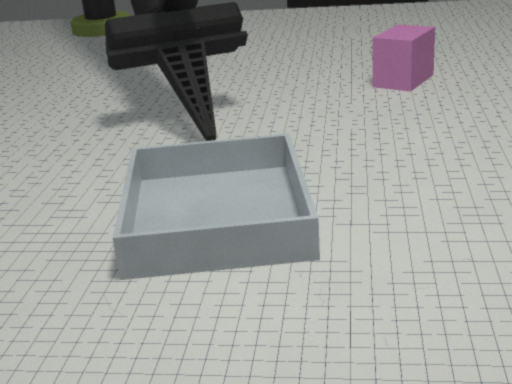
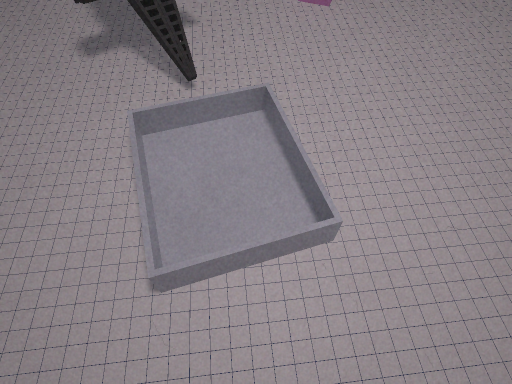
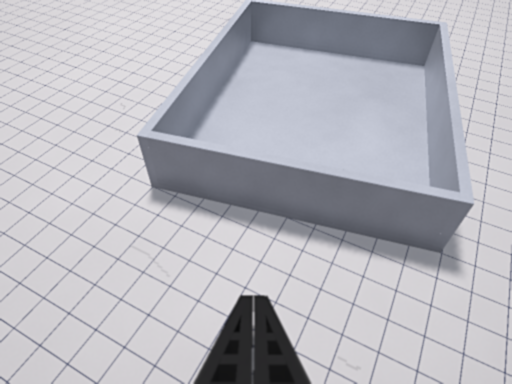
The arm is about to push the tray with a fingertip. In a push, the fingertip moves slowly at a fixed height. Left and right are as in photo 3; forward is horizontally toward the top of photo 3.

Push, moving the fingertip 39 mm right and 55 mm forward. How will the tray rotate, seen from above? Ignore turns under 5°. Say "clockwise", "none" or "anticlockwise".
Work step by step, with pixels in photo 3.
The push goes from (253, 307) to (350, 176).
In photo 3, it goes mostly up.
The center of mass is at (317, 102). Projected to the push's height, it's at (319, 95).
The push's line passes right of the center of mass.
Pushing up, right of the center of mass, turns it counterclockwise.
Answer: anticlockwise

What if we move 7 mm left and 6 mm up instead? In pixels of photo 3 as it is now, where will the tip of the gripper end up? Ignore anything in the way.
(228, 298)
